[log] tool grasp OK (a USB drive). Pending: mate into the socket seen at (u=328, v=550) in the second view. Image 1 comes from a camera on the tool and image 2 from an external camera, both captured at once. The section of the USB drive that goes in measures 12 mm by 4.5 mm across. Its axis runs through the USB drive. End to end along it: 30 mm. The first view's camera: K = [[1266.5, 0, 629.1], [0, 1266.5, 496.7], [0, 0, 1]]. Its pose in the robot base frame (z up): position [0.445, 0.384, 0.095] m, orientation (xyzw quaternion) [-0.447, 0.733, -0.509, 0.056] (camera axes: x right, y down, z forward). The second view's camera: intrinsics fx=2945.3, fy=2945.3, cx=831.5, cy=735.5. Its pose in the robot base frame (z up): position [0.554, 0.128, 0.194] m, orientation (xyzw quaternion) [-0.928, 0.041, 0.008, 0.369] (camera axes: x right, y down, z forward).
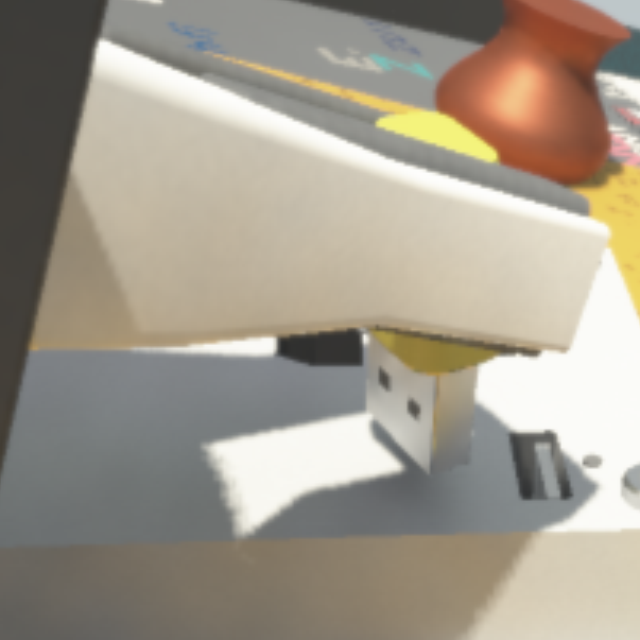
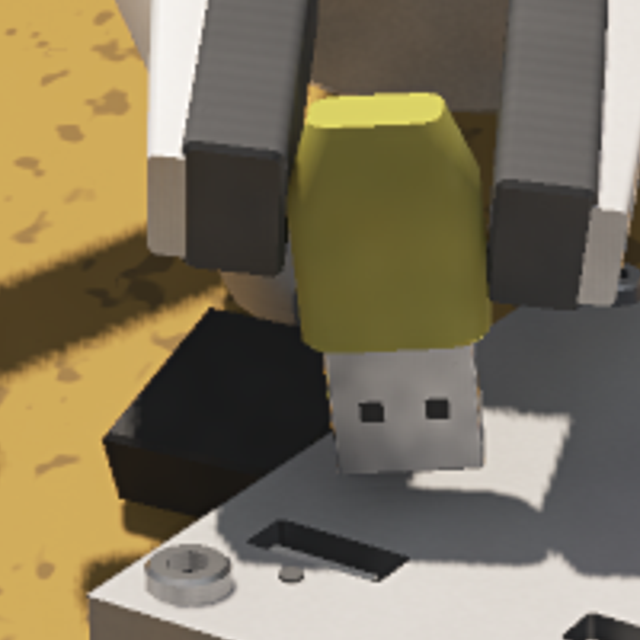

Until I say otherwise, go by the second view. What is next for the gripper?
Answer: Swing the USB drive's back end 6° to the right, pivoting on its tip. Roll it 29° clockwise, as seen from its back end. Shift the USB drive 6.8 mm to the left and 9.9 mm nearer to the camera. Then push it straight in.
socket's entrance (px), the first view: (539, 463)
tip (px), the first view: (416, 436)
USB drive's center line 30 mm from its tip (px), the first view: (436, 141)
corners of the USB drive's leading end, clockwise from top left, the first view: (364, 410), (404, 398), (470, 464), (429, 477)
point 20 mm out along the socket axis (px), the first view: (551, 277)
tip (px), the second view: (412, 461)
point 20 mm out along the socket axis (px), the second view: (325, 318)
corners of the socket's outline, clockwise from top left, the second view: (243, 542), (279, 518), (412, 558), (379, 583)
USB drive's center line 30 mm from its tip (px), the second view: (375, 112)
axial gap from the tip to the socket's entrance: 3.1 mm
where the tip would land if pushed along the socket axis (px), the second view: (412, 494)
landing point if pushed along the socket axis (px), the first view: (416, 463)
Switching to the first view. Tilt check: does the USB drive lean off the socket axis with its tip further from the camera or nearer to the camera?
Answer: further
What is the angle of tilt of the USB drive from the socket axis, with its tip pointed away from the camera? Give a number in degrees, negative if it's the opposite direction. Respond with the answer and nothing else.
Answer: 5
